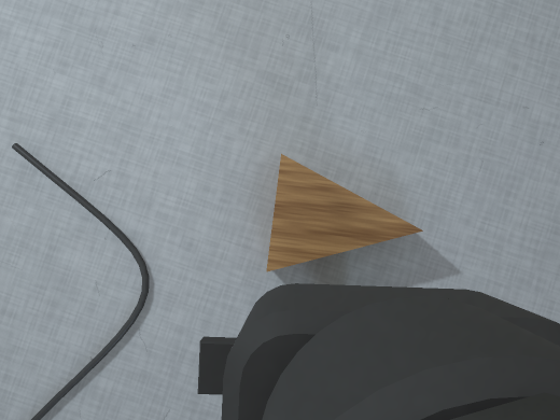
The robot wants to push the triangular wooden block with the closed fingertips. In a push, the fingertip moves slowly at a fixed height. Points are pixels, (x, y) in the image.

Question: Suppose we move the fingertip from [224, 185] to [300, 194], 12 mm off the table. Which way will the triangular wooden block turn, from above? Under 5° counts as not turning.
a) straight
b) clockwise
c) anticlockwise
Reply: b
